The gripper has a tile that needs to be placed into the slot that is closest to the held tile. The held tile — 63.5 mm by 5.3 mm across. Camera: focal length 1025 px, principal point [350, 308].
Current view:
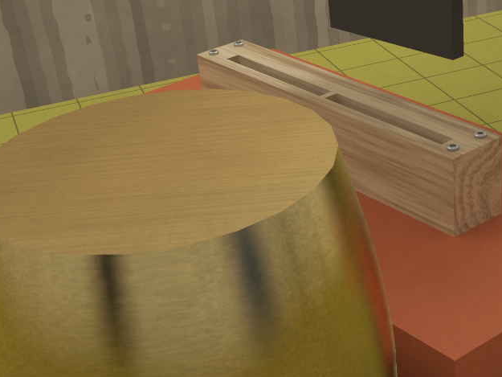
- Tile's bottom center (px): [393, 41]
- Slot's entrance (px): [385, 117]
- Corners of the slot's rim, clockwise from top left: [324, 98], [336, 93], [453, 138], [441, 144]
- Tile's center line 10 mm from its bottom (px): [392, 13]
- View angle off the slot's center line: 67 degrees
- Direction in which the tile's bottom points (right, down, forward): [0.08, 0.84, 0.53]
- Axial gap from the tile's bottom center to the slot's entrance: 27.3 mm
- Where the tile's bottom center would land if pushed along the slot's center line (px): [397, 112]
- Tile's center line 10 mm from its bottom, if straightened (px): [392, 13]
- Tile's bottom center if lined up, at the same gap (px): [381, 45]

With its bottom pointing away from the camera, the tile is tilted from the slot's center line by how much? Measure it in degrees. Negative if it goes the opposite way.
-2

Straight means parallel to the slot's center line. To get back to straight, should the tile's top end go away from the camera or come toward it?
Toward

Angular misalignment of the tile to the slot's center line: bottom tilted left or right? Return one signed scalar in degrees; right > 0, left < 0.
0

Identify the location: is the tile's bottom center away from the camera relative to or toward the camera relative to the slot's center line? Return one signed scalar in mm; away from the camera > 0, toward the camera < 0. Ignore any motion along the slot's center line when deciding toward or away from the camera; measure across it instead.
3.6

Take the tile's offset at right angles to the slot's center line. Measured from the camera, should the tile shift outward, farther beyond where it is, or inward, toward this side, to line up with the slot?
Inward
